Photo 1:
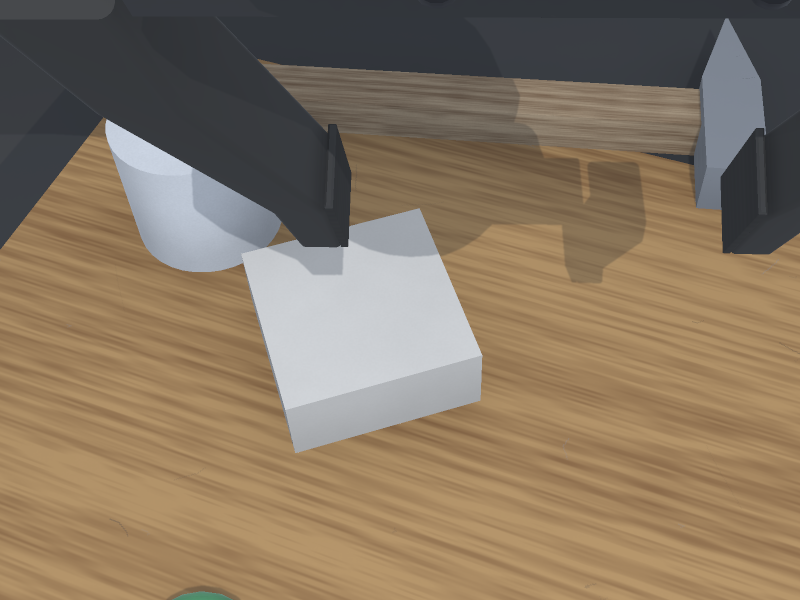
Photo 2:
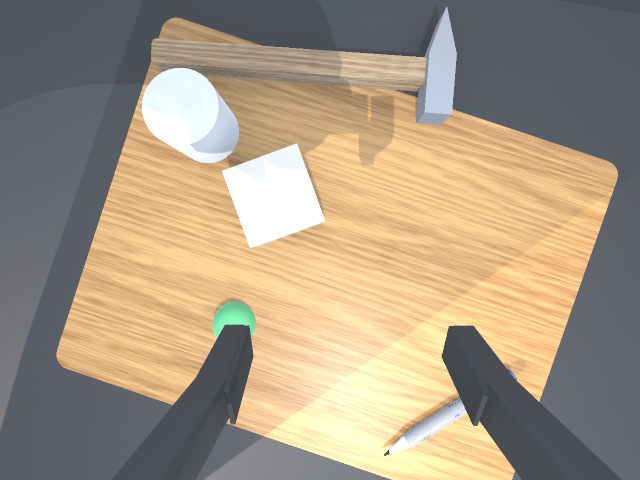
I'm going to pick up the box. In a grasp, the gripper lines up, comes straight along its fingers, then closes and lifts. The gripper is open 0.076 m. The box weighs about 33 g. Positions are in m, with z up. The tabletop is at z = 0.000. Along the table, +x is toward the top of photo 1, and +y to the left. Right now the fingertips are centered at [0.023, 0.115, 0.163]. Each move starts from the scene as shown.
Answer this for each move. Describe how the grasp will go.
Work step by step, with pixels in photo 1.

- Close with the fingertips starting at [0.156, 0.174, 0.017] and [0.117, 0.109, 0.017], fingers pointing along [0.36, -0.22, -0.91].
Open fingertips: [332, 207] and [507, 284]
Their height above the table: 0.017 m
Way in: clear.
The fingers overlap it by 0.017 m from their tips.
They meet a corner or a slope.
That's too steep for friction to hold.
Answer: It slips out as the fingers close.

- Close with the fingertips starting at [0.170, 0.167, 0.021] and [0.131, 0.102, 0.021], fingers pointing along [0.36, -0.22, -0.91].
Open fingertips: [351, 173] and [524, 247]
Their height above the table: 0.021 m
Way in: clear.
The fingers overlap it by 0.012 m from their tips.
They meet a corner or a slope.
That's too steep for friction to hold.
Answer: It slips out as the fingers close.
